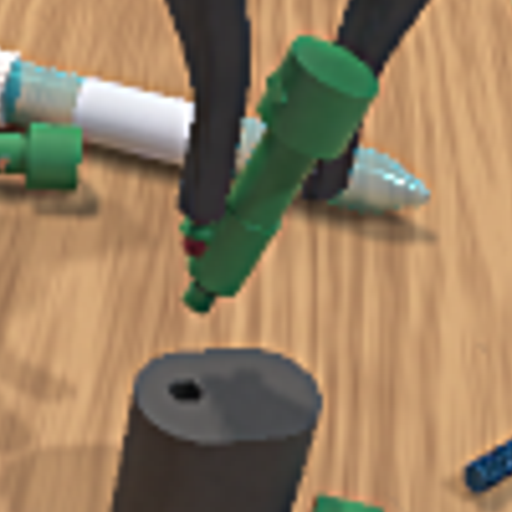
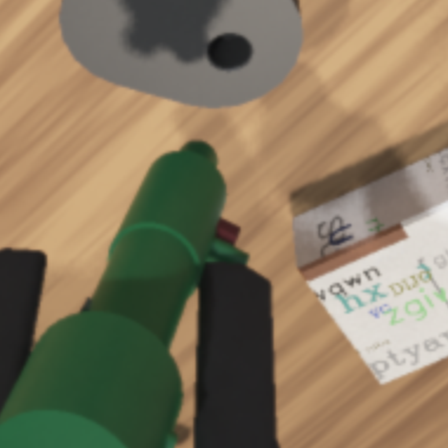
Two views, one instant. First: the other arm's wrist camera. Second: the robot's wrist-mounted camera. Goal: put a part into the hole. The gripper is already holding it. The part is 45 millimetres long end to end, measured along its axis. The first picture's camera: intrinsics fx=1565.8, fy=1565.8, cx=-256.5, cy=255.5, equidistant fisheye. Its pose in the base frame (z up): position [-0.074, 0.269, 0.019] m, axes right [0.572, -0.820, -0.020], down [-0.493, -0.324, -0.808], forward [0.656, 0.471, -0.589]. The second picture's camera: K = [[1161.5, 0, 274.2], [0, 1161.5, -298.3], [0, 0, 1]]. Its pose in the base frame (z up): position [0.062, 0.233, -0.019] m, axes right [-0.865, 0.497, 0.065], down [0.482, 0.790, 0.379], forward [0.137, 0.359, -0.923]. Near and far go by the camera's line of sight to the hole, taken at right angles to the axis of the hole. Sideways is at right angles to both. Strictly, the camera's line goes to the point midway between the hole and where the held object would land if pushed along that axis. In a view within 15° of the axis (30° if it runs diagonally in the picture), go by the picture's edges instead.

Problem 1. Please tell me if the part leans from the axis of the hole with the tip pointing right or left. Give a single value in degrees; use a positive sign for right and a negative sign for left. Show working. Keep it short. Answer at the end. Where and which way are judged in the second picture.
Tip at (198, 157)
30 mm back along its center line: (121, 344)
If it were straight, that would be at (200, 396)
The difference has a component of 76.8 px left
At about 10.87 px/mm, that's 76.8 / 10.87 = 7.1 mm
Its back end leans asin(7.1 / 30) = 14° that way, so its tip points right
=> +14
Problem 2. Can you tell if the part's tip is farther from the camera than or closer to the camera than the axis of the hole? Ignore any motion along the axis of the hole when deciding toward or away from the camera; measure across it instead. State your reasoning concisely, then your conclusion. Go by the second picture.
The second picture: tip at (198, 157), hole at (229, 52)
The first picture: tip at (195, 304), hole at (186, 390)
Let g be the gap along the axis, d the offset away from the second picture's camera, and s the offset to the right in the second picture
s ≈ -4.0 mm
In the second picture it looks 11.5 mm out along the axis: 0.63 g + 0.78 d + 0.02 s = 11.5
In the first picture it looks -1.2 mm across the axis (right is positive): -0.71 d - 0.7 s = -1.2
Solving: g = 11.4 mm, d = 5.6 mm
=> farther
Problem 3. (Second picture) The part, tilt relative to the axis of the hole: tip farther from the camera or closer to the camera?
farther
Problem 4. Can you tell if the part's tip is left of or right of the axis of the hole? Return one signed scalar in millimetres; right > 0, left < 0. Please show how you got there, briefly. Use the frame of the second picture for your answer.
Tip at (198, 157), hole at (229, 52)
Gap along the axis ≈ 11.5 mm
Pushed straight in, it lands at (198, 89)
Its miss has a component of 32.1 px left
Scale that way ≈ 8.0 px/mm
Offset = 32.1 / 8.0 = 4.0 mm
=> -4.0
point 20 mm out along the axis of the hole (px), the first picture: (206, 286)
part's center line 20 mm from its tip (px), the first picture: (255, 205)
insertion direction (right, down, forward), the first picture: [0.02, 0.81, 0.59]
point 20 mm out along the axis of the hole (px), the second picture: (234, 173)
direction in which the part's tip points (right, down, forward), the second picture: [0.17, -0.19, 0.97]
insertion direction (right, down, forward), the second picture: [-0.07, -0.38, 0.92]
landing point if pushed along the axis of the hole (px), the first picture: (184, 361)
